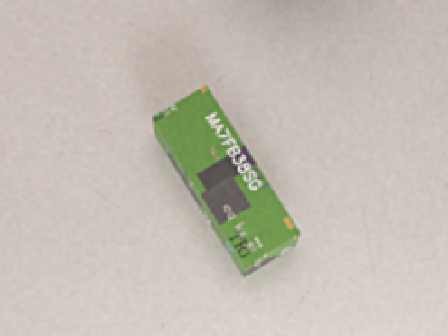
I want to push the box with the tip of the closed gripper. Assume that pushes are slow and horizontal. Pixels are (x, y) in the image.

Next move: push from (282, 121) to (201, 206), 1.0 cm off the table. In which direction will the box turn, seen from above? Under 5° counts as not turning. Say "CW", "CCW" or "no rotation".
CCW
